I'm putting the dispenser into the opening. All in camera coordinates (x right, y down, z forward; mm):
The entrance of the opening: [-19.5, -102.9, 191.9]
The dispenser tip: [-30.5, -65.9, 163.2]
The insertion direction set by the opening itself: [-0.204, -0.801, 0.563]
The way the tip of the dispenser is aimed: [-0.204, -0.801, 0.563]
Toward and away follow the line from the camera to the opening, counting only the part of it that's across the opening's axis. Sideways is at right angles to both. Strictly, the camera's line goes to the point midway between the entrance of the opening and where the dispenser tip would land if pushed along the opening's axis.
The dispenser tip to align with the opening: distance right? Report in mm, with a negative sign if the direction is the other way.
19.9
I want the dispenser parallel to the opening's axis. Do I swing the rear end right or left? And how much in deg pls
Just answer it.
0°
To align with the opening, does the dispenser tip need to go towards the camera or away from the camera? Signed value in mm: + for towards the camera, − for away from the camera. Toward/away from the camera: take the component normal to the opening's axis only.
-4.4
